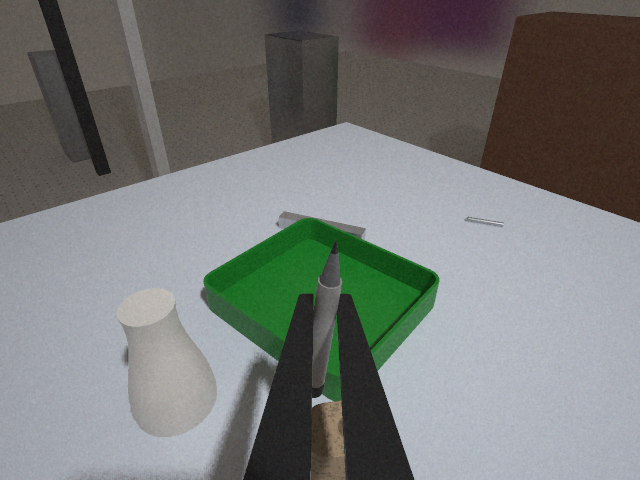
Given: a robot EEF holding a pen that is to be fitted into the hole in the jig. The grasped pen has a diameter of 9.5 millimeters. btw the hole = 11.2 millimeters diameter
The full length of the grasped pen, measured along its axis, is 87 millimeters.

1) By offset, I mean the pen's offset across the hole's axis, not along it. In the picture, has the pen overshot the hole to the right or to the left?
It has overshot to the left.
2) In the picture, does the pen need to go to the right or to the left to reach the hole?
It needs to go to the right.
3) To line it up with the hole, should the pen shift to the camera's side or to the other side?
the camera's side
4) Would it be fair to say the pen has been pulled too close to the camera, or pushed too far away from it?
pushed
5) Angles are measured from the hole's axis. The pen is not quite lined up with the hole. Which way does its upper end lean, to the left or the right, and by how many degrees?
To the right, 6°
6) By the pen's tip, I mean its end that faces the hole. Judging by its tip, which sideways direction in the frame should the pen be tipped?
Right
